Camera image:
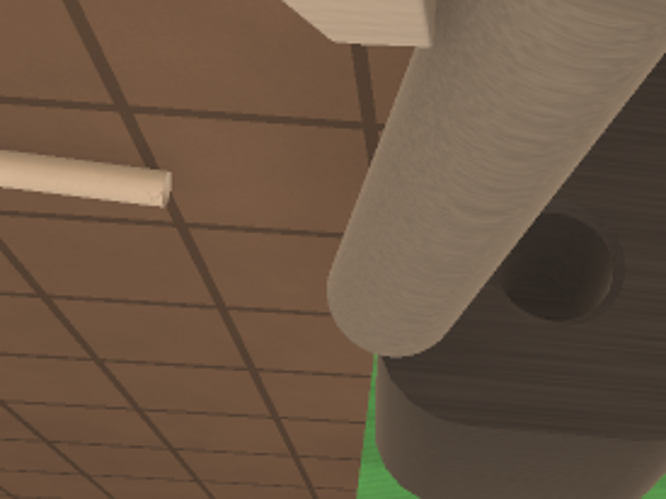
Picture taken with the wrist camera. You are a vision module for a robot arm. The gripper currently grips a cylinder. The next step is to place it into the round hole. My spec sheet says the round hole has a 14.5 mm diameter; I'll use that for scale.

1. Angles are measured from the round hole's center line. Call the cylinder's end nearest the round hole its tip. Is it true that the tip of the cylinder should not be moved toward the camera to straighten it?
No
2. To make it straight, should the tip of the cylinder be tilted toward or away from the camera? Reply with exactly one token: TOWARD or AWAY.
TOWARD
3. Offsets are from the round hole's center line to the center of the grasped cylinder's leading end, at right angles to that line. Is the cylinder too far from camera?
No
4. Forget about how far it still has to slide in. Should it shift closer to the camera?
No
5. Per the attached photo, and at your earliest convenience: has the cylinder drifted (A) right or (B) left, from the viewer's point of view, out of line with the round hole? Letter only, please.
B
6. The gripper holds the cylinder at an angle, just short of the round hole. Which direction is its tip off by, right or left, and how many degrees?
Left, 10.0 degrees
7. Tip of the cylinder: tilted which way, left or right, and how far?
10.0° to the left
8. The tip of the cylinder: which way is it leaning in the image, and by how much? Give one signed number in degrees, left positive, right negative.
10.0°
